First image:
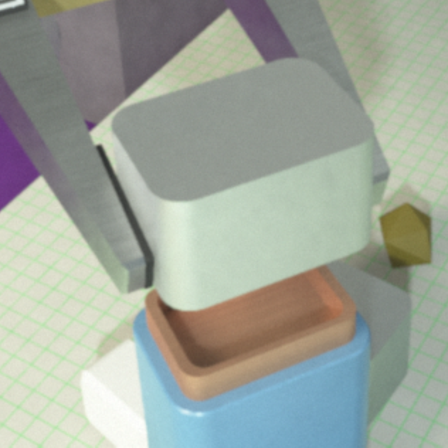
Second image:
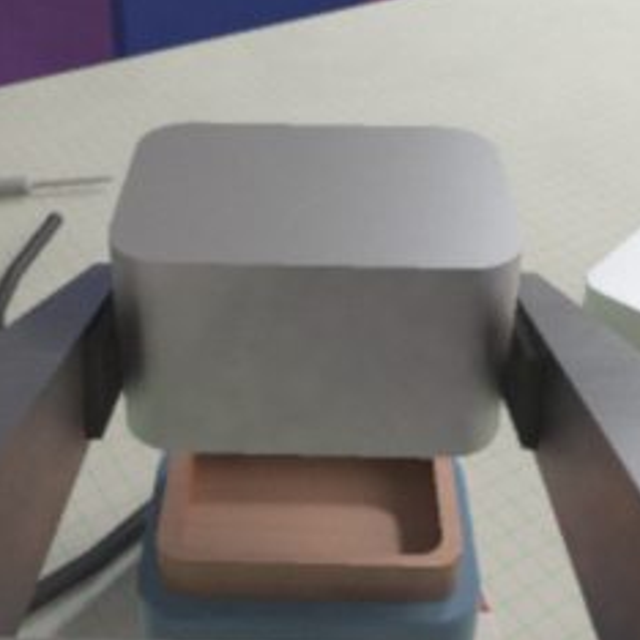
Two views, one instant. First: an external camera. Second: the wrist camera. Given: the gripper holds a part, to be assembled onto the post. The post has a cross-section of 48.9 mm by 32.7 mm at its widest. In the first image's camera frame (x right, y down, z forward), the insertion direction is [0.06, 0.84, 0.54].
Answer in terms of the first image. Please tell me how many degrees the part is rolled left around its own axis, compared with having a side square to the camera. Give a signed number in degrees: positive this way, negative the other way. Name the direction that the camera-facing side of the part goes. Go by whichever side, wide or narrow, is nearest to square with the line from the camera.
-24

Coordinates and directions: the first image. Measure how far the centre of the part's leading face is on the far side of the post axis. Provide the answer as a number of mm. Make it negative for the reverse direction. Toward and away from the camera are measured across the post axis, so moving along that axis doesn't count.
0.0
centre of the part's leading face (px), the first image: x=245, y=229
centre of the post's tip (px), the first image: x=249, y=303
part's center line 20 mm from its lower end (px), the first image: x=243, y=167
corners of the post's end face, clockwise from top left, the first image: x=139, y=293, x=302, y=234, x=363, y=314, x=187, y=382
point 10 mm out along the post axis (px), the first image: x=247, y=275
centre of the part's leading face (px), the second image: x=312, y=366
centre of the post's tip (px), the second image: x=310, y=483
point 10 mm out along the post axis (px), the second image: x=311, y=440
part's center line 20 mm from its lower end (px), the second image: x=314, y=261
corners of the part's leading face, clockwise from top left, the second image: x=156, y=289, x=472, y=295, x=505, y=461, x=117, y=451
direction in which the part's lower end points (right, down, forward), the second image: [-0.01, 0.87, 0.49]
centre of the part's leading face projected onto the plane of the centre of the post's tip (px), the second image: x=310, y=483
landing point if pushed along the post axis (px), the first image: x=249, y=303
